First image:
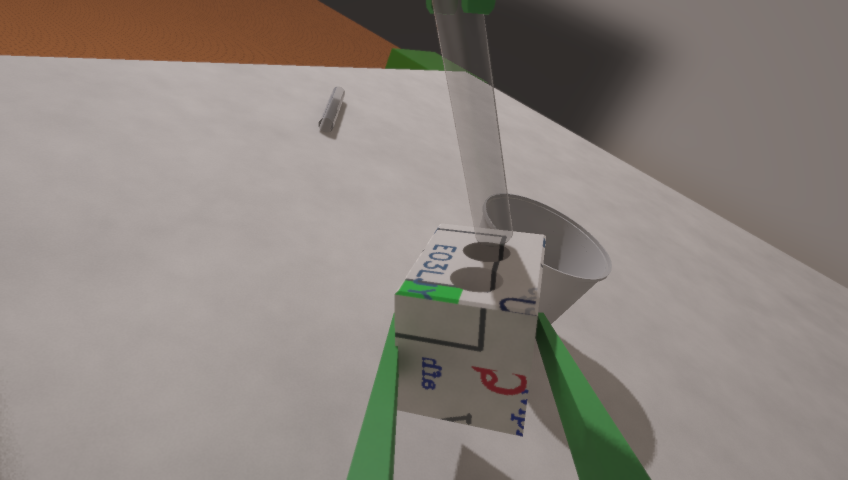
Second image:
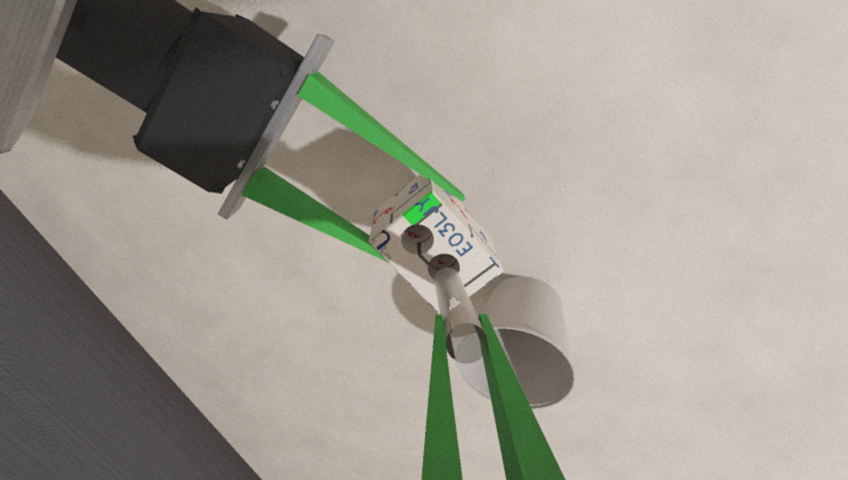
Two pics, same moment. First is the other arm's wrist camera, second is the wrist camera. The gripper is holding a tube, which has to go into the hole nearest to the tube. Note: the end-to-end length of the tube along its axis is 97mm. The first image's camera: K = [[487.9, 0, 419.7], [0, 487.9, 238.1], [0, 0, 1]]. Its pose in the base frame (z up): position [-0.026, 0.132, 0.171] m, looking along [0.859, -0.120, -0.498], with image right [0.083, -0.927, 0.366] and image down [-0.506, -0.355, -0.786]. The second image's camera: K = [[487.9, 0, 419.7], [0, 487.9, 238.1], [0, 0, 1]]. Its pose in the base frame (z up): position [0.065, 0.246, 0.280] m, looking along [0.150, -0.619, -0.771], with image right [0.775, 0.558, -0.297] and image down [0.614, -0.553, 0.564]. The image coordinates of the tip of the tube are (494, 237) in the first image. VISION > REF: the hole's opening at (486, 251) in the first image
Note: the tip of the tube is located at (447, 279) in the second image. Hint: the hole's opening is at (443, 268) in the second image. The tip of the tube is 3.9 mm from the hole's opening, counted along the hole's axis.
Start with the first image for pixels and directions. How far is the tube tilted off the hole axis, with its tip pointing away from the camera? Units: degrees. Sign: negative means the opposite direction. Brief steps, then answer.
If it were straight, the tube would be seen about 67° from end-on
It's seen about 56° from end-on
Its back end leans 67 - 56 = 11° towards the camera, so its tip points away from the camera
Final answer: 11
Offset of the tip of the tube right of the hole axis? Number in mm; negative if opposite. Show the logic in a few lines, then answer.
Tip at (494, 237), hole at (486, 251)
Gap along the axis ≈ 3.9 mm
Pushed straight in, it lands at (493, 246)
Its miss has a component of 6.9 px right
Scale that way ≈ 2.82 px/mm
Offset = 6.9 / 2.82 = 2.4 mm
Final answer: 2.4
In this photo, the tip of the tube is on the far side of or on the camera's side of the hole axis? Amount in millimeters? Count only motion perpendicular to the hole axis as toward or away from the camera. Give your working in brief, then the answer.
The first image: tip at (494, 237), hole at (486, 251)
The second image: tip at (447, 279), hole at (443, 268)
Let g be the gap along the axis, d the offset away from the first image's camera, and s the offset to the right in the first image
s ≈ 2.5 mm
In the first image it looks 5.4 mm out along the axis: 0.91 g + 0.42 d = 5.4
In the second image it looks 0.8 mm across the axis (right is positive): 0.61 d - 0.79 s = 0.8
Solving: g = 3.8 mm, d = 4.5 mm
Final answer: Far side, 4.5 mm
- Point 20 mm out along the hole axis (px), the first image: (490, 198)
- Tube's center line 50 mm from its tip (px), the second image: (454, 304)
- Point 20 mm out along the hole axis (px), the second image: (446, 286)
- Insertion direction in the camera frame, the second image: [-0.02, -0.39, 0.92]
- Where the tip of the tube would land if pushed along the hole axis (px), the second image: (446, 276)
